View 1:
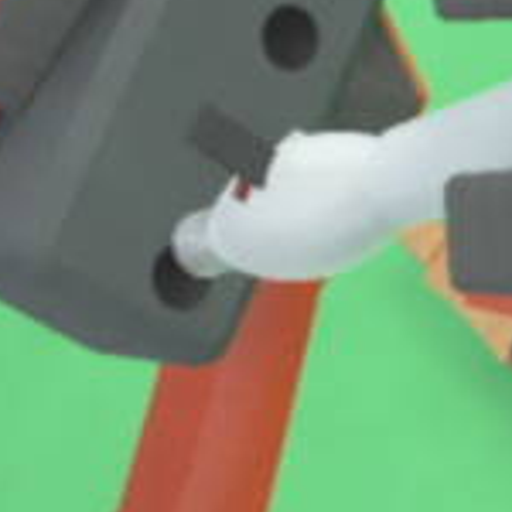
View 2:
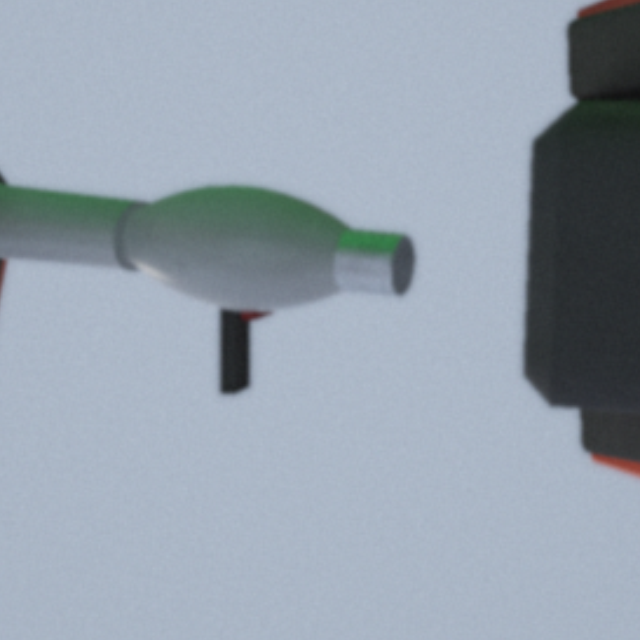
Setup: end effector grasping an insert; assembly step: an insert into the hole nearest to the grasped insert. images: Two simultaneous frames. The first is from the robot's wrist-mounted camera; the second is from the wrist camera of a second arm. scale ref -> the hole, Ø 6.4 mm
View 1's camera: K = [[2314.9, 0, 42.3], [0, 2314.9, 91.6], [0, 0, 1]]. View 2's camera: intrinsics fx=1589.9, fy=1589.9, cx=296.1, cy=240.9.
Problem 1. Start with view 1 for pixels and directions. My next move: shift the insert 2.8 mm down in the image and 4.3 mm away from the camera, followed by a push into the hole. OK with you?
No. Swing the insert's tail end 13° down in the image and 7° towards the camera, pivoting on its tip. Then make that move, and push it straight in.
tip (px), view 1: (199, 246)
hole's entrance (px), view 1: (182, 276)
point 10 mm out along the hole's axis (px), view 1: (234, 280)
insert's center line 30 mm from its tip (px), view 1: (424, 169)
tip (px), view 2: (403, 266)
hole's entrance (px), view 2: (531, 214)
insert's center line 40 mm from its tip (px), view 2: (28, 224)
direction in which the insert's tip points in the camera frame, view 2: [0.89, 0.10, -0.45]
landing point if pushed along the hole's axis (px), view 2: (530, 272)
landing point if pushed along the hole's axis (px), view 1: (142, 243)
